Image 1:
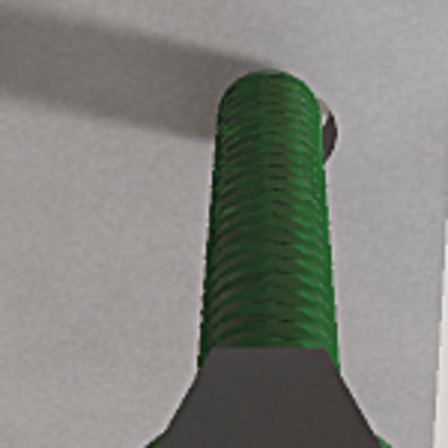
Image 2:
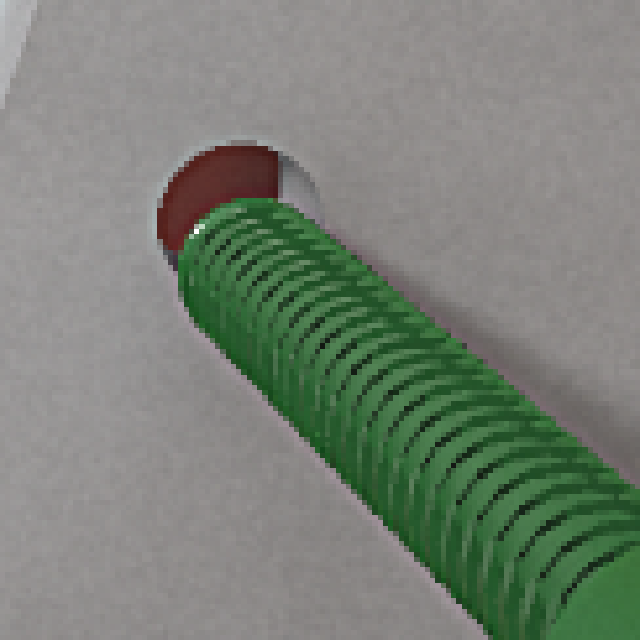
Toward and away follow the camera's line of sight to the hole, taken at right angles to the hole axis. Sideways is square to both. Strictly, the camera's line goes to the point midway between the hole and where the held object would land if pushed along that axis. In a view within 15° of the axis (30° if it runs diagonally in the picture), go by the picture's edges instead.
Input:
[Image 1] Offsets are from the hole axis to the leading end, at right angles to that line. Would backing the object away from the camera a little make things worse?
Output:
No
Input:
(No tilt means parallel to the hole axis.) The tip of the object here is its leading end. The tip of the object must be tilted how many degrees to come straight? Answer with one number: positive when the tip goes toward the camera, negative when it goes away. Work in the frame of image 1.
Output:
-3°
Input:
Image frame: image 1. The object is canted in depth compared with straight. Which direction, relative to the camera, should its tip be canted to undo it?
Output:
Away from the camera
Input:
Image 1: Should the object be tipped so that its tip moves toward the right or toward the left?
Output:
Its tip should move toward the left.
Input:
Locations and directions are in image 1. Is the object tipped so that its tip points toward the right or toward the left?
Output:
Its tip points toward the right.
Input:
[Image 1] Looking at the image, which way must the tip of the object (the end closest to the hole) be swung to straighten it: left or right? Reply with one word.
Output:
left
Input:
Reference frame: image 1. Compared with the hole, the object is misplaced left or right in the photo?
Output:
Left
